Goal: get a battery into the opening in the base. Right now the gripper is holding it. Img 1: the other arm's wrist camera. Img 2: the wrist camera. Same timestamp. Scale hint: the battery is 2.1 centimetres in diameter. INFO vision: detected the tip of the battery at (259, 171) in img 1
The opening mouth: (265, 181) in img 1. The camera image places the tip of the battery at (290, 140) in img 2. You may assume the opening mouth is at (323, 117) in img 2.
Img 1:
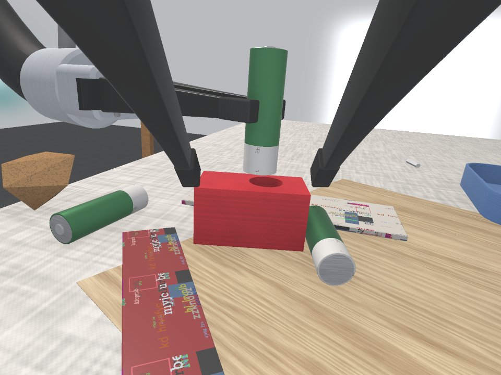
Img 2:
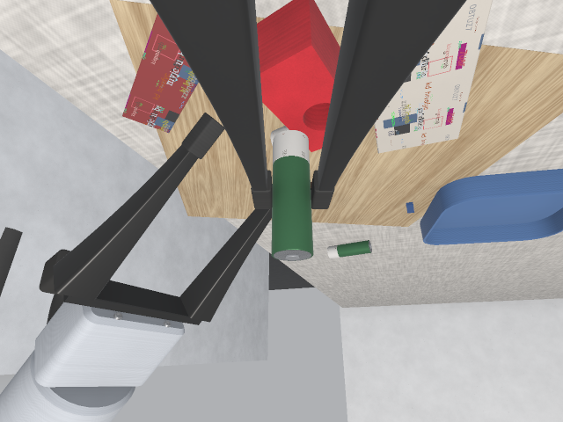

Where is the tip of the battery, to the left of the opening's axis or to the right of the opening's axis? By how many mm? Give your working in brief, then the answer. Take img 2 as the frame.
Tip at (290, 140), opening at (323, 117)
Gap along the axis ≈ 12.5 mm
Pushed straight in, it lands at (290, 123)
Its miss has a component of 32.9 px left
Scale that way ≈ 1.68 px/mm
Offset = 32.9 / 1.68 = 19.6 mm
Answer: 19.6 mm left
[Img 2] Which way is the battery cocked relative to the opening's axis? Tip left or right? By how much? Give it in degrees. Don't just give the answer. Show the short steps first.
Tip at (290, 140)
50 mm back along its center line: (291, 218)
If it were straight, that would be at (291, 218)
The difference has a component of 0.0 px right
At about 1.9 px/mm, that's 0.0 / 1.9 = 0.0 mm
Its tail end leans asin(0.0 / 50) = 0° that way
Answer: 0°
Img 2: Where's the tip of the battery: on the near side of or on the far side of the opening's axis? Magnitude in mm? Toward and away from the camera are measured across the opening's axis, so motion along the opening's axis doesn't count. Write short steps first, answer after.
Img 2: tip at (290, 140), opening at (323, 117)
Img 1: tip at (259, 171), opening at (265, 181)
Let g be the gap along the axis, d the offset away from img 2's camera, and s the offset to the right in img 2
s ≈ -19.6 mm
In img 2 it looks 11.1 mm out along the axis: 0.76 g + 0.65 d + 0.04 s = 11.1
In img 1 it looks 6.3 mm out along the axis: 0.96 g - 0.12 d + 0.27 s = 6.3
Solving: g = 12.5 mm, d = 3.6 mm
Answer: 3.6 mm to the far side
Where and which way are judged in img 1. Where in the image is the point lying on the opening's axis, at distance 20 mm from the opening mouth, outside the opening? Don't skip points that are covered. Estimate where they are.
(268, 153)
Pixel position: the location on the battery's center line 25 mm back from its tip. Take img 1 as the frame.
(262, 130)
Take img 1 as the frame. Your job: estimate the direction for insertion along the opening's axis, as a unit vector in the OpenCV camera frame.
[-0.06, 0.95, 0.32]
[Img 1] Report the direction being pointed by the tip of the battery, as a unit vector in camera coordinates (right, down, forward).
[-0.06, 0.95, 0.32]
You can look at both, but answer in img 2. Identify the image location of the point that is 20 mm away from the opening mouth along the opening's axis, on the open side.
(325, 145)
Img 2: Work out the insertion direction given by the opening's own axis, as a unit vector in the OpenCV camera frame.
[0.00, -0.91, 0.41]
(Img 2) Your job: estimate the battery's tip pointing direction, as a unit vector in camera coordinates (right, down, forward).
[0.00, -0.91, 0.41]
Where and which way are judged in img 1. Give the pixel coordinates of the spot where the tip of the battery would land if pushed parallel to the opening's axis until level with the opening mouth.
(258, 189)
